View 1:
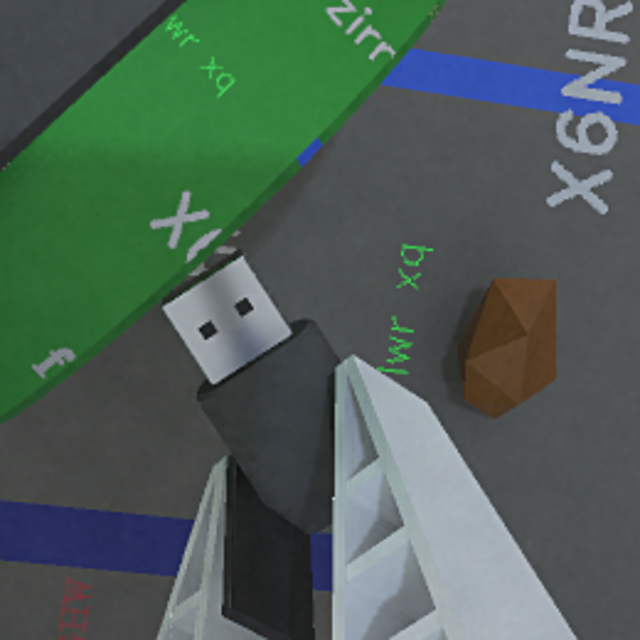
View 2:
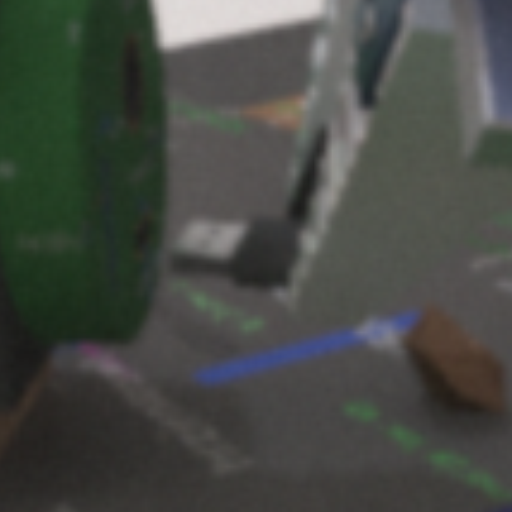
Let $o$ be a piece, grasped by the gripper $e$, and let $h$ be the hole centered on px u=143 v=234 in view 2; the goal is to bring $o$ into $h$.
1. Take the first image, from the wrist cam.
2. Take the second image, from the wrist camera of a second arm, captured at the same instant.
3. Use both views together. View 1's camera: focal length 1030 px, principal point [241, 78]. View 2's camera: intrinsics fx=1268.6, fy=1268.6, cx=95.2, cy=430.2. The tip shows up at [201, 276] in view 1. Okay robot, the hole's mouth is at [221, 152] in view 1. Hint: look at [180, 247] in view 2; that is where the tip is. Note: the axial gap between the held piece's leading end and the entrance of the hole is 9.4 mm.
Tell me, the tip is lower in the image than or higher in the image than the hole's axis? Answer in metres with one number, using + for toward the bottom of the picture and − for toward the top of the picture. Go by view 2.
0.0026
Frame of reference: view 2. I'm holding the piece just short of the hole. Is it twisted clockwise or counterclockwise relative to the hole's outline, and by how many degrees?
Counterclockwise, 7.6 degrees.
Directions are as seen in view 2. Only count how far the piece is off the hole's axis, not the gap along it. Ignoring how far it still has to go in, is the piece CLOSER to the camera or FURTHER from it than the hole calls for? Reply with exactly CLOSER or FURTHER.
CLOSER
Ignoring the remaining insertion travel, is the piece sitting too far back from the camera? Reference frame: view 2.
No.
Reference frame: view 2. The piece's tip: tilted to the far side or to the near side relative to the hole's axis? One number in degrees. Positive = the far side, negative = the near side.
9.5
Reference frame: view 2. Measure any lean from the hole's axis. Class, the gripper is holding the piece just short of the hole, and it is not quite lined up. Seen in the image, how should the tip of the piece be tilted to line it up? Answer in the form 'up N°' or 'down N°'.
down 3.3°
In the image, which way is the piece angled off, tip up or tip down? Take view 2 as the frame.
Tip up
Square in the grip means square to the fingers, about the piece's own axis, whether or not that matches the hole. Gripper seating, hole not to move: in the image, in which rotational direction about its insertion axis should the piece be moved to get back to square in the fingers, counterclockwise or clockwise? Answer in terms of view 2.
Counterclockwise
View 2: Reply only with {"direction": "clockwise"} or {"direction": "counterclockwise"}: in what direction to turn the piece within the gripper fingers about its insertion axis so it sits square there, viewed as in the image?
{"direction": "counterclockwise"}
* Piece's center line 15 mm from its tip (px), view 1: [265, 375]
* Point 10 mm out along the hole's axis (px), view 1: [274, 209]
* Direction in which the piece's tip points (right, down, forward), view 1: [-0.54, -0.84, -0.04]
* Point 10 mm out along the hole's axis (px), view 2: [194, 233]
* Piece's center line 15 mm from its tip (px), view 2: [260, 252]
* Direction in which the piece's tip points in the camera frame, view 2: [-0.92, -0.11, 0.39]
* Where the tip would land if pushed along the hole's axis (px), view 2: [129, 248]
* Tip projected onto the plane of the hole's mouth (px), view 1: [149, 221]
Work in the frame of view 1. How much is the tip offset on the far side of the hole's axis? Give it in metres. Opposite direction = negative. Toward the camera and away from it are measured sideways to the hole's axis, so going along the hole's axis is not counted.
-0.0016
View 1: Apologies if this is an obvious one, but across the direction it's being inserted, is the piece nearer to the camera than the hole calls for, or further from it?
nearer
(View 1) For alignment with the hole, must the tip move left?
No
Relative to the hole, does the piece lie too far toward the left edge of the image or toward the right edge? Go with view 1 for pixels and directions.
It lies too far toward the left edge.
